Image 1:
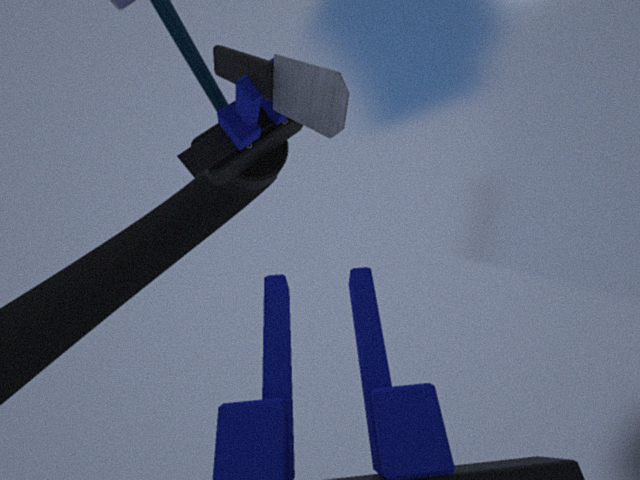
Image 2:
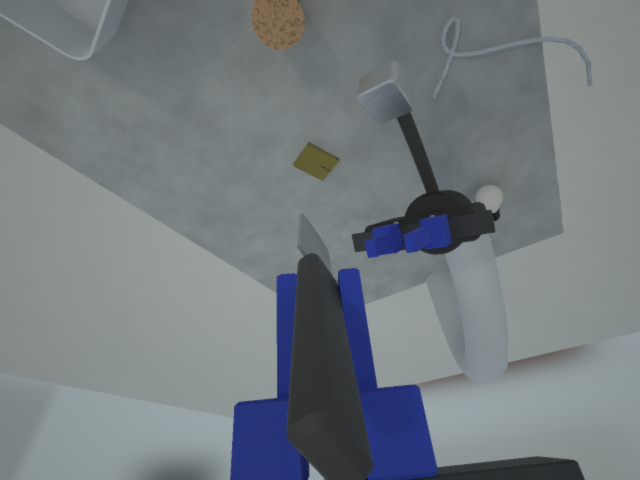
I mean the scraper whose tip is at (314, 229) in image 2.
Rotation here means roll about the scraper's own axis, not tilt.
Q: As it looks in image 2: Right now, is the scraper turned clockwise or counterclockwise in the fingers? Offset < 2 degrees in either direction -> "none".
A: counterclockwise
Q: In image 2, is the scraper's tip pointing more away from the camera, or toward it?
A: away
